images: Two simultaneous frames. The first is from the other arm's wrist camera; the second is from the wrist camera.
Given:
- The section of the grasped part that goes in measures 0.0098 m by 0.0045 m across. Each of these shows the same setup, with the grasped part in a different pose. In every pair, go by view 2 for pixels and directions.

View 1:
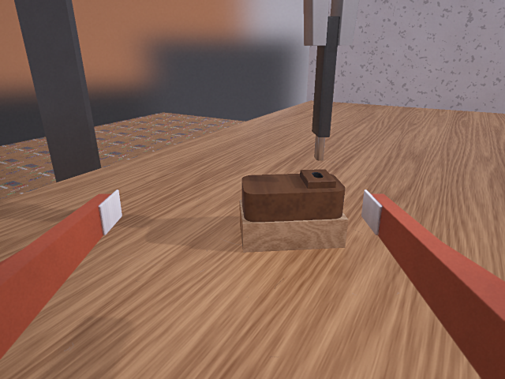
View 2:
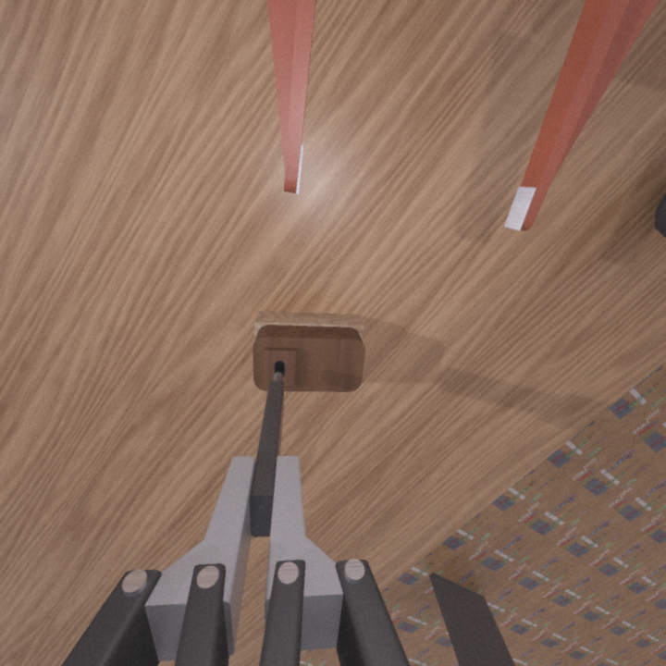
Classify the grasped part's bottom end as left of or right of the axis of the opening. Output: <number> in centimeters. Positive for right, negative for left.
0.00
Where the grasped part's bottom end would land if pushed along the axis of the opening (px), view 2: (279, 369)
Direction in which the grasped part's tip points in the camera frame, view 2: [-0.09, -0.39, 0.92]

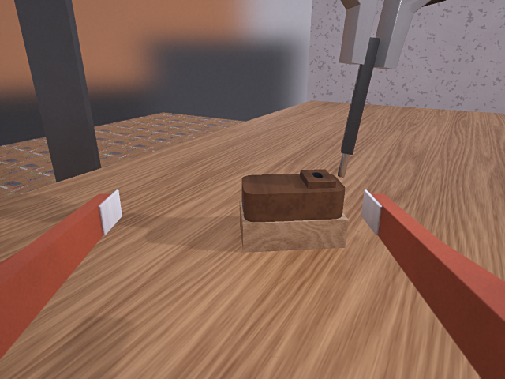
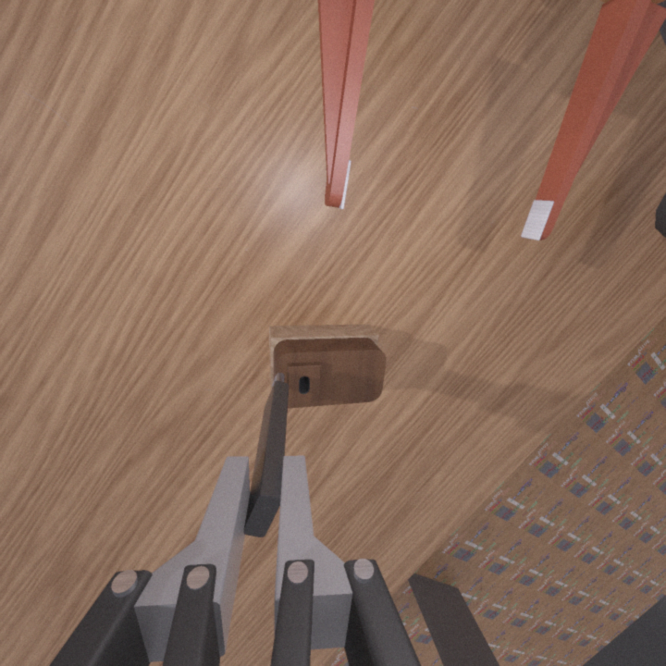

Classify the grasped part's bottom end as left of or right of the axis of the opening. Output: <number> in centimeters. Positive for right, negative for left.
-1.28
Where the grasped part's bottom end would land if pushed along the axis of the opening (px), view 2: (278, 379)
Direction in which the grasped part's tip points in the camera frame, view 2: [-0.09, -0.39, 0.92]

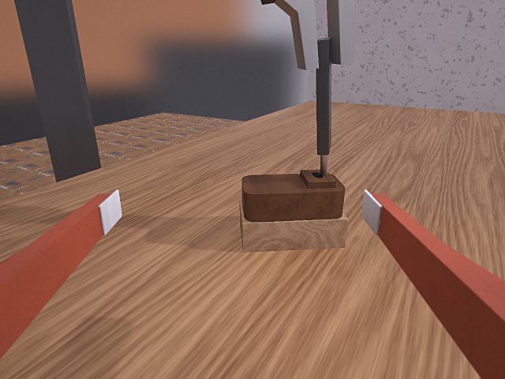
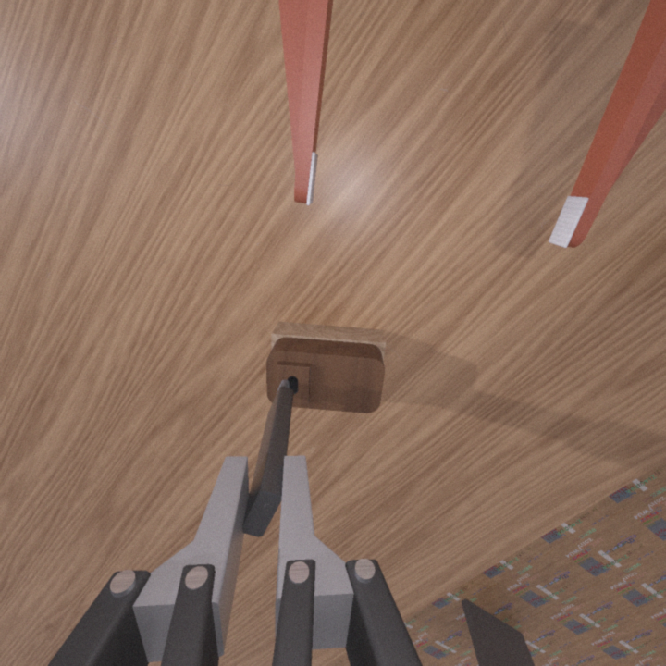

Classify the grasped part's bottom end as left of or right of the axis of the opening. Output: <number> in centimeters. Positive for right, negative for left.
-0.44
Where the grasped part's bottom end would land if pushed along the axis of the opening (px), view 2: (283, 386)
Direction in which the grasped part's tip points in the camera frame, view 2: [-0.06, -0.33, 0.94]

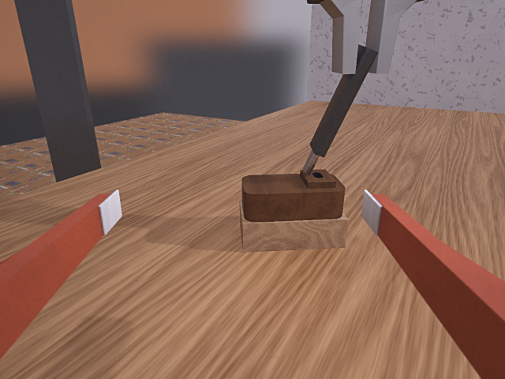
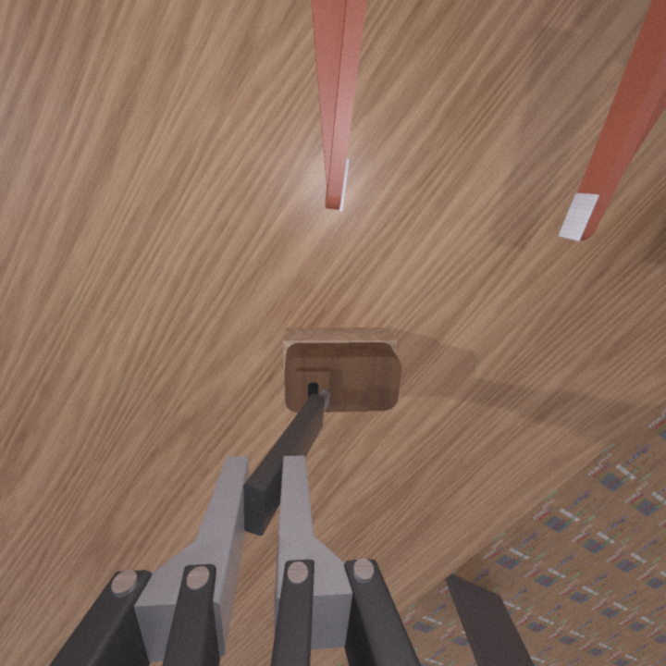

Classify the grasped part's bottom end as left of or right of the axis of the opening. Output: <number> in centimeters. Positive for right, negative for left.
0.63
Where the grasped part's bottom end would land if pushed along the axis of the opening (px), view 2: (325, 396)
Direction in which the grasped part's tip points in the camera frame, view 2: [0.25, -0.25, 0.94]

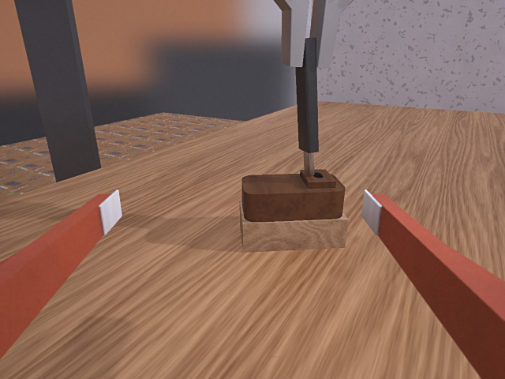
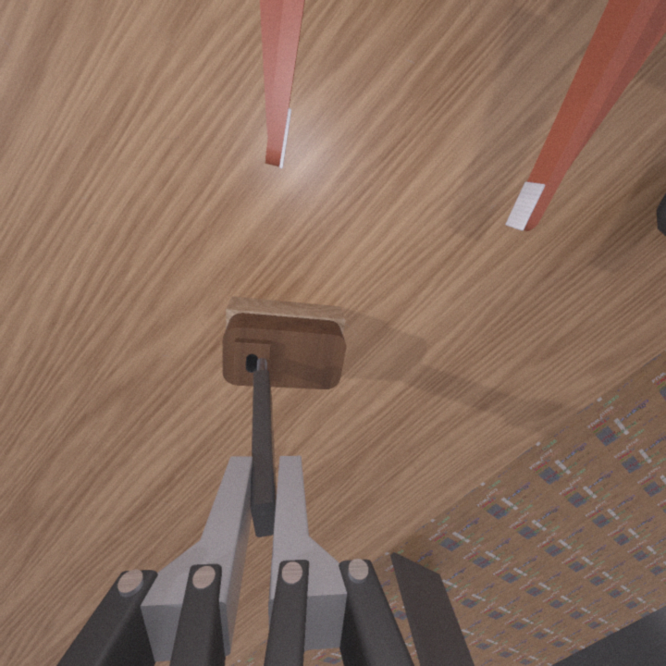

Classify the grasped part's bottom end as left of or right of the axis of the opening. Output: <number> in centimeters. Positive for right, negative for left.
0.54
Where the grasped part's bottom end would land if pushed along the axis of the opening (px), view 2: (262, 364)
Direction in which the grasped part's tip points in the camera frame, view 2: [-0.19, -0.52, 0.83]

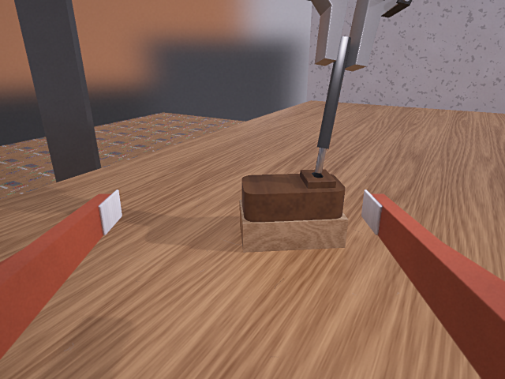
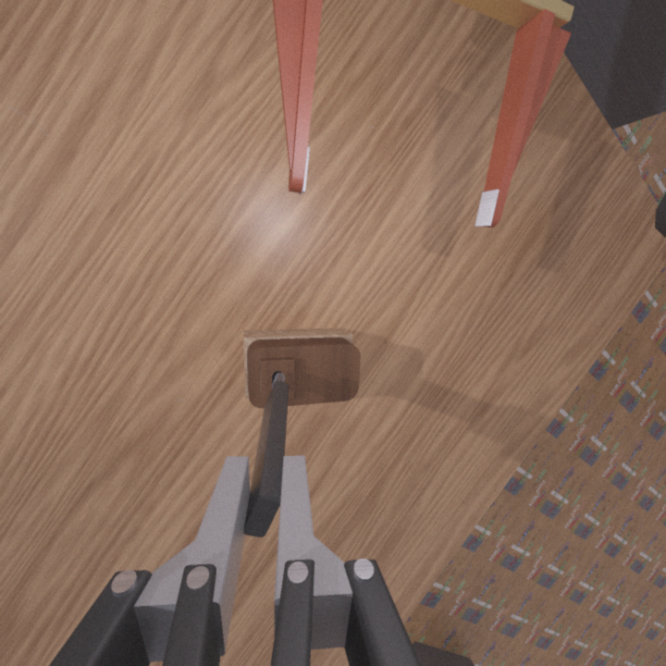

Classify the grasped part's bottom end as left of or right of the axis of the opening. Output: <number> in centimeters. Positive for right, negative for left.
0.05
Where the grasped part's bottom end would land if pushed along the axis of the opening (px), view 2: (278, 378)
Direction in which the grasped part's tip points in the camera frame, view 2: [-0.09, -0.39, 0.92]
